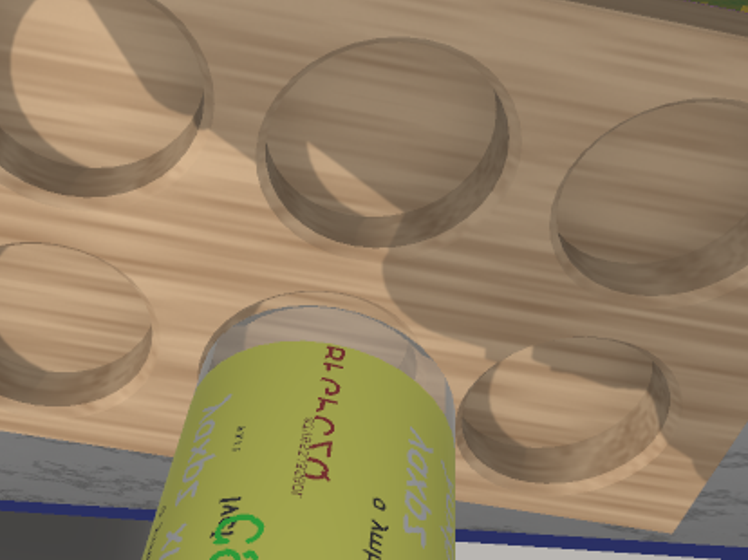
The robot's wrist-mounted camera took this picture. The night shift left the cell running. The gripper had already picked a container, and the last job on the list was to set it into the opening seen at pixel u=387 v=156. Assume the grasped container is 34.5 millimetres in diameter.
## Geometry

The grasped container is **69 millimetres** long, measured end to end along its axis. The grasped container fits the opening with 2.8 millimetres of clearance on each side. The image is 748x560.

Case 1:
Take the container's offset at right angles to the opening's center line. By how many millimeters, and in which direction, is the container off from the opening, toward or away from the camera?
12 mm away from the camera

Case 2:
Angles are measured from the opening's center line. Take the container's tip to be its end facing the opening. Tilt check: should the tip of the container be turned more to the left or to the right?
left

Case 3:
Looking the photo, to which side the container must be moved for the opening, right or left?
Right

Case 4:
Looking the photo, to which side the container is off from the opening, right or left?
Left
